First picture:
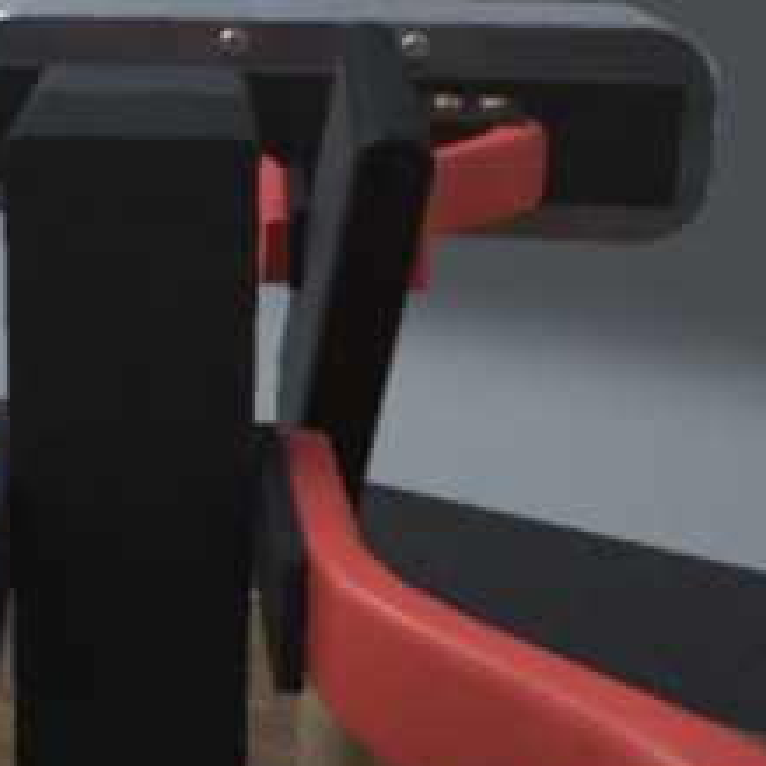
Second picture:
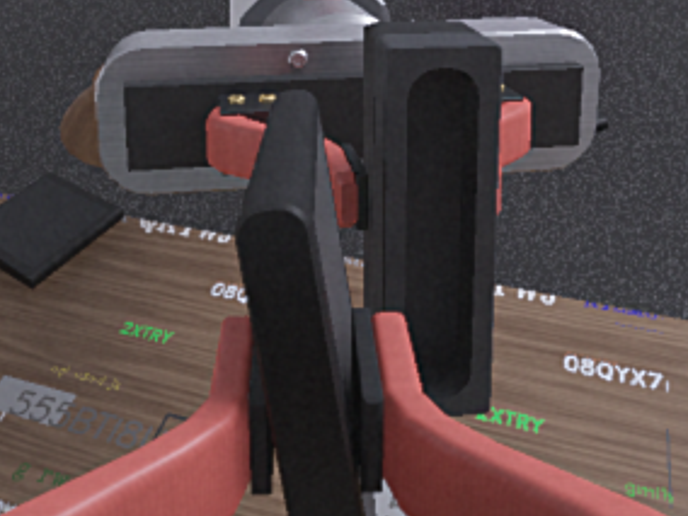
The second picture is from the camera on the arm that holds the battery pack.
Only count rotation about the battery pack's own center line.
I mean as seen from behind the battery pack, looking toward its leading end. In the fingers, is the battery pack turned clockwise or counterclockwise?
Counterclockwise
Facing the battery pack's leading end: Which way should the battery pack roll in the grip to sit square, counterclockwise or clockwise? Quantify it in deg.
9 degrees counterclockwise
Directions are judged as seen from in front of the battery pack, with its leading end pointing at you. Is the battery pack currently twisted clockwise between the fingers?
Yes
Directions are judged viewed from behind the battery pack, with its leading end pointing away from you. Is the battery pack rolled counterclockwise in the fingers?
Yes
